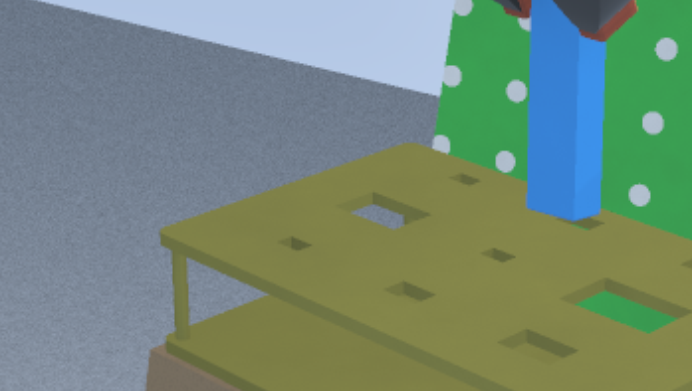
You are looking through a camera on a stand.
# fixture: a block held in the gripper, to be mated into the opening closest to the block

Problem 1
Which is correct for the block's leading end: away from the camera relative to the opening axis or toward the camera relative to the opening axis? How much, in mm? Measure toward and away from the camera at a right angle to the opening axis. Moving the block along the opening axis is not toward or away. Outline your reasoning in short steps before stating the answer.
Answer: Tip at (563, 212), opening at (537, 346)
Gap along the axis ≈ 39.2 mm
Pushed straight in, it lands at (558, 333)
Its miss has a component of 13.5 px away from the camera
Scale that way ≈ 1.49 px/mm
Offset = 13.5 / 1.49 = 9.1 mm
=> 9.1 mm away

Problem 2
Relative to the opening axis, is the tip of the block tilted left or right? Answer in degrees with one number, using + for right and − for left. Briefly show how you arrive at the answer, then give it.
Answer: Tip at (563, 212)
50 mm back along its center line: (567, 41)
If it were straight, that would be at (569, 46)
The difference has a component of 2.1 px left
At about 3.58 px/mm, that's 2.1 / 3.58 = 0.6 mm
Its back end leans asin(0.6 / 50) = 1° that way, so its tip points right
=> 1

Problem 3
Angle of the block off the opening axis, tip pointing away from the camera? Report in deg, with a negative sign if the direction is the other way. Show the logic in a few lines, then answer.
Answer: If it were straight, the block would be seen about 68° from end-on
It's seen about 74° from end-on
Its back end leans 74 - 68 = 6° away from the camera, so its tip points toward the camera
=> -6

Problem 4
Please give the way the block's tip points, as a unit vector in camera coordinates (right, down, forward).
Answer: [0.00, 0.95, 0.31]

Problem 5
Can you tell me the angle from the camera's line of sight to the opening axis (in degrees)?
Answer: 64
